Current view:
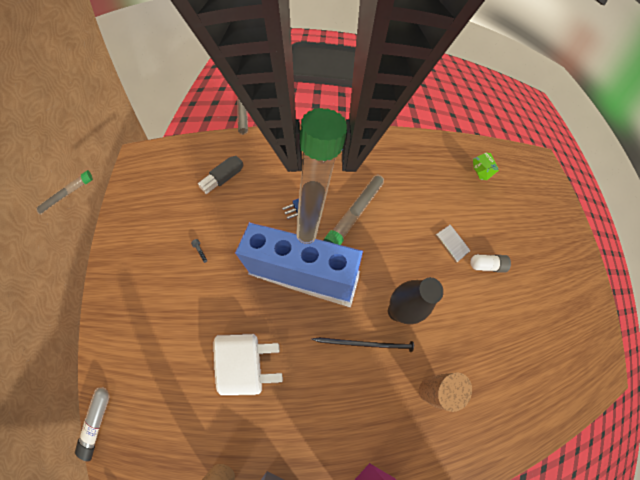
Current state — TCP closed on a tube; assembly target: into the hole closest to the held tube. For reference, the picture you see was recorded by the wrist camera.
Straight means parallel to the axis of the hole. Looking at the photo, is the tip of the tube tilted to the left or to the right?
To the left.
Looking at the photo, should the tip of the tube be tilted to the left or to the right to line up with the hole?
To the right.
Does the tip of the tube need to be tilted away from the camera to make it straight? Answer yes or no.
no
